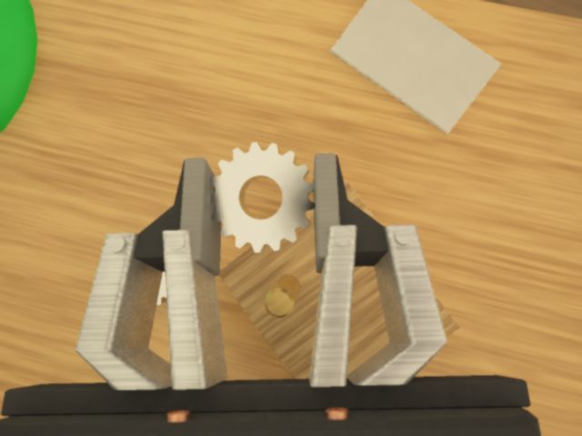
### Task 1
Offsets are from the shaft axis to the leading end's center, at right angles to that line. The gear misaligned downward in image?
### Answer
No

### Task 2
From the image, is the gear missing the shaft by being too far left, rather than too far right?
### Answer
Yes

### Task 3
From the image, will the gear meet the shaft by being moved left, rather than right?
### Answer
No
